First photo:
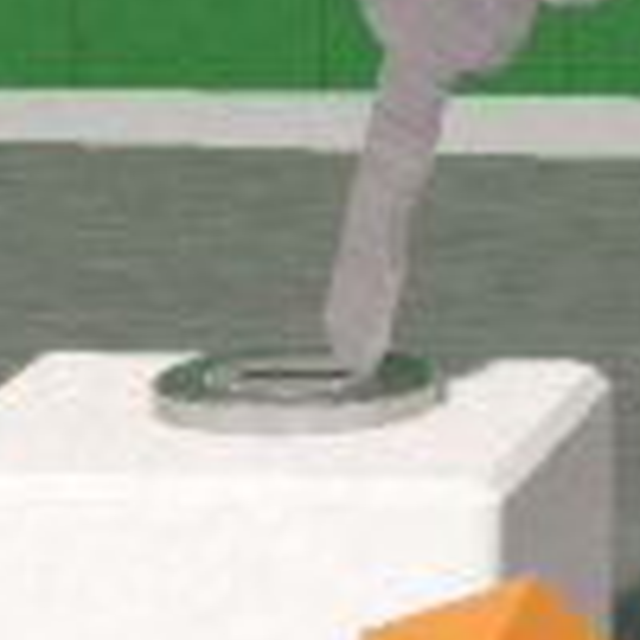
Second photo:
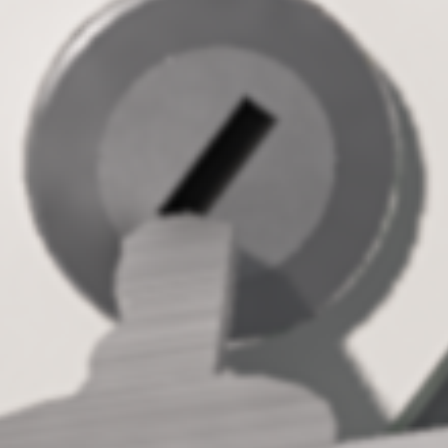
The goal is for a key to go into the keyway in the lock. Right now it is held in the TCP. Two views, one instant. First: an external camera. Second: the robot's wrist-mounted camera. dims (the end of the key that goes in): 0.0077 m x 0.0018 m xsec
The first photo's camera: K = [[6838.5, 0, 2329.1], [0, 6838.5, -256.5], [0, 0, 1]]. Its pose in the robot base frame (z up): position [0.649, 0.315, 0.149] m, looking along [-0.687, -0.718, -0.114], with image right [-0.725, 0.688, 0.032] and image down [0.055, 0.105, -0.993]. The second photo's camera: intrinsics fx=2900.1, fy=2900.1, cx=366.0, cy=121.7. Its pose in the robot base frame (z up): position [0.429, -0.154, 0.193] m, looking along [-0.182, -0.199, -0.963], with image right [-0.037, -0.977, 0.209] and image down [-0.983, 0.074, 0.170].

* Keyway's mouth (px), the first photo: [294, 374]
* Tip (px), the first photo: [353, 369]
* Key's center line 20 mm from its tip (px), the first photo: [407, 132]
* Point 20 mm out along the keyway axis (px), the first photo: [294, 124]
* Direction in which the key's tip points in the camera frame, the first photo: [-0.27, 0.95, 0.18]
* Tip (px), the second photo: [171, 231]
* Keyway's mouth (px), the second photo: [217, 165]
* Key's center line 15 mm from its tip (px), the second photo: [152, 328]
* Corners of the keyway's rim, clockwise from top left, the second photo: [244, 93], [279, 119], [190, 237], [155, 211]
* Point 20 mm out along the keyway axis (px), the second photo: [280, 238]
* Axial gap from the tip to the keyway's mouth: 0.0 cm
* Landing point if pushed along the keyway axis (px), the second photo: [170, 229]
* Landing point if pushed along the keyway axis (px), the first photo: [353, 375]
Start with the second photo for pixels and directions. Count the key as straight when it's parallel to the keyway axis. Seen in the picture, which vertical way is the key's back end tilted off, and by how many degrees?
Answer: Down, 7°
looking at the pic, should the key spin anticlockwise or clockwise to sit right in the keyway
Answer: anticlockwise
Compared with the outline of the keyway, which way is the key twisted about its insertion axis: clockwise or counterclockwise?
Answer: It's twisted clockwise.
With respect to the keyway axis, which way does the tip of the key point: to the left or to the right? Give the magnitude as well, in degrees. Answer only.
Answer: 12° right
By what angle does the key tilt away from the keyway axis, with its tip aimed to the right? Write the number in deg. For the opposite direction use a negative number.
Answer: 12
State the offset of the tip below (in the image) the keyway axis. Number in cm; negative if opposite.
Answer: 0.4
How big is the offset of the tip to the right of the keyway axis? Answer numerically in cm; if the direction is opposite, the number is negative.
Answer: -0.3
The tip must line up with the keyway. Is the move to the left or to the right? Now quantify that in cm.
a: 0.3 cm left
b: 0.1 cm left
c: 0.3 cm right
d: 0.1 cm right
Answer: c
